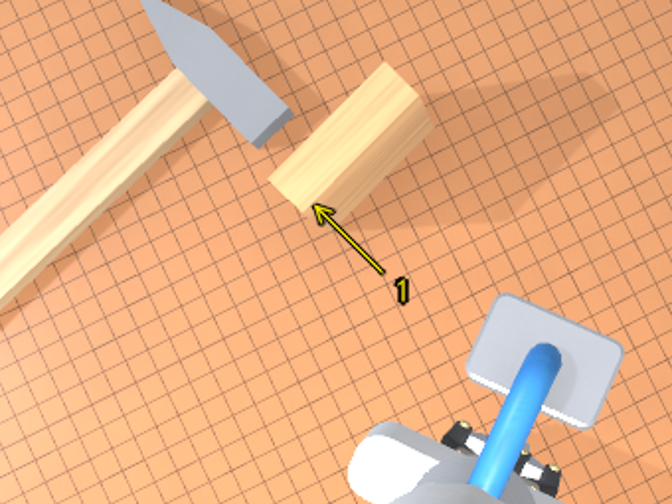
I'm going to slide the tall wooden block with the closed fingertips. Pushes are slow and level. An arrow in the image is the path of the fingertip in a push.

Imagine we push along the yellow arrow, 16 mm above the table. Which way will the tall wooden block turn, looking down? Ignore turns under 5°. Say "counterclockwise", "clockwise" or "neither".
clockwise
